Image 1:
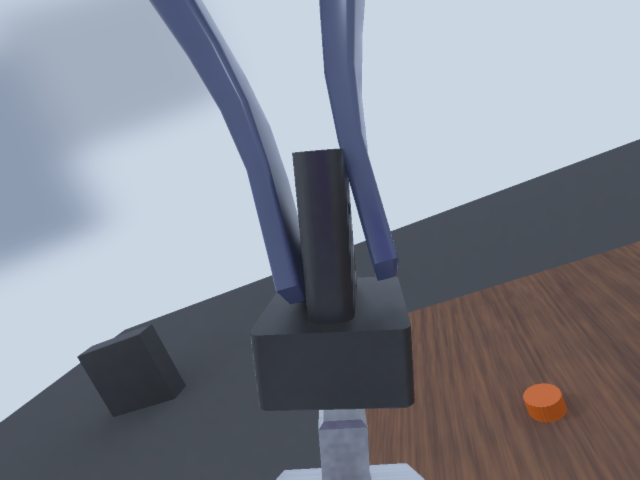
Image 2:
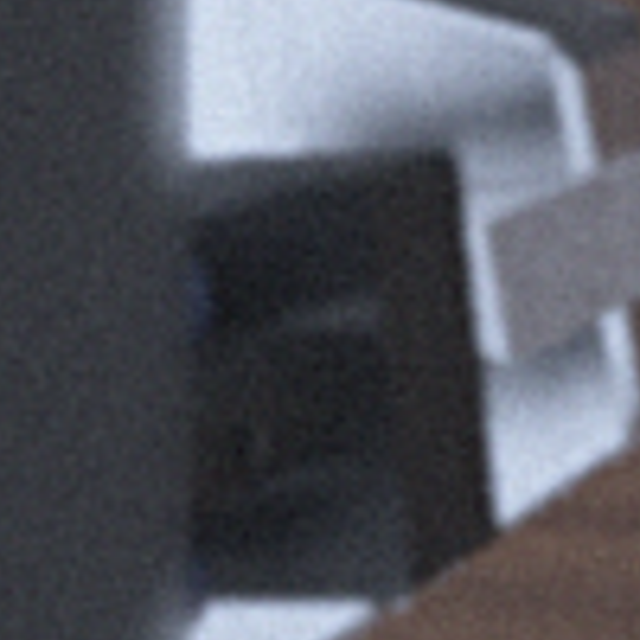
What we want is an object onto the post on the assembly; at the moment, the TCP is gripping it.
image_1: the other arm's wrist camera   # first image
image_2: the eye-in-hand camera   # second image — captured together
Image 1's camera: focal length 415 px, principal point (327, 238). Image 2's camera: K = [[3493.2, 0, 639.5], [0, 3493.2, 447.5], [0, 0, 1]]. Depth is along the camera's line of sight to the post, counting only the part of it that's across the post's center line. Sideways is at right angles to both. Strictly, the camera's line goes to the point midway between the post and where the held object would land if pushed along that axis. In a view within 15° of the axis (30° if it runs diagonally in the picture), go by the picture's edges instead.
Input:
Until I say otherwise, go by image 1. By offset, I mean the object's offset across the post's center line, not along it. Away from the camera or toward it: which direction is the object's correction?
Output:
Away from the camera.
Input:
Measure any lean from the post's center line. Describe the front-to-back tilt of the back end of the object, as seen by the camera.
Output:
Leaning away from the camera
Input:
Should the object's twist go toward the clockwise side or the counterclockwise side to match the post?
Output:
counterclockwise
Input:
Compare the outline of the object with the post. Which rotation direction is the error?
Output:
Clockwise
